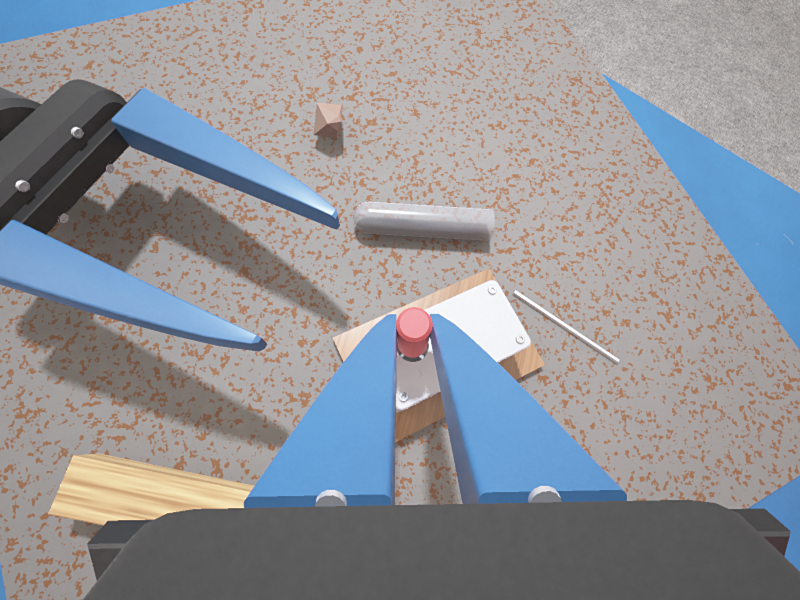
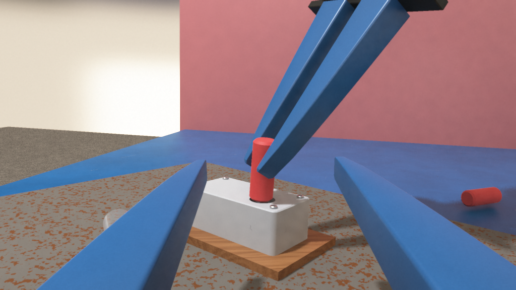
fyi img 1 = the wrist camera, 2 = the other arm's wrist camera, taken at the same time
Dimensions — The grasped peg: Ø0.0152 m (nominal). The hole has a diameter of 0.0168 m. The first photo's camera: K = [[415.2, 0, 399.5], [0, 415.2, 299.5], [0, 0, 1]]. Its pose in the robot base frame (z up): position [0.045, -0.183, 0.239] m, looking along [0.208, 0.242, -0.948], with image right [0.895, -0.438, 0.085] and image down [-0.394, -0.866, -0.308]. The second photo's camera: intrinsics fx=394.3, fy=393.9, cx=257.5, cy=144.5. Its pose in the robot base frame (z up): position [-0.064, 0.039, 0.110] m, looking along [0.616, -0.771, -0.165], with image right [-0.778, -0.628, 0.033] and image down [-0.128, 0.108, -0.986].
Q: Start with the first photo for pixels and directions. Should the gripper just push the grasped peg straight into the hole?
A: Not yet. Tilt the grasped peg's rear end 5 degrees right, pivoting on its tip. Shift the grasped peg 1.1 mm down in the image. Then push it straight in.

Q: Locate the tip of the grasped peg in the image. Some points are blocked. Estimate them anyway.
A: (412, 343)

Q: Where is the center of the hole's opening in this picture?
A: (412, 345)

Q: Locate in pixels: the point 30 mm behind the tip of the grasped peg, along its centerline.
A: (413, 328)

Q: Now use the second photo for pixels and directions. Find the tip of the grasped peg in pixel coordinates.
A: (260, 198)

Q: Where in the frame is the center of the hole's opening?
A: (262, 199)

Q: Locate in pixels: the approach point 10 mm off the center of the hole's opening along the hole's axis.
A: (262, 184)

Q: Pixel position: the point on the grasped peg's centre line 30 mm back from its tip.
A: (264, 153)

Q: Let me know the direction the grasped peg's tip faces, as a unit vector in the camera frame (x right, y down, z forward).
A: [-0.07, 0.97, 0.25]

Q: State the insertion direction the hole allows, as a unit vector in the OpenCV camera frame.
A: [-0.03, 0.99, 0.16]

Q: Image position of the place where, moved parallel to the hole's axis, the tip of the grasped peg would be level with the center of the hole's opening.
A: (260, 199)

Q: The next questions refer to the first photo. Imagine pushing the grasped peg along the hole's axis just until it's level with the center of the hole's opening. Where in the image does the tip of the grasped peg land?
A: (412, 343)

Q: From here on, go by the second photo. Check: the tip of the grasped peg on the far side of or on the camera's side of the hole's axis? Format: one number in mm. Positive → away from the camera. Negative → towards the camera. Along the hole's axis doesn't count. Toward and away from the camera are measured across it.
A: -0.5
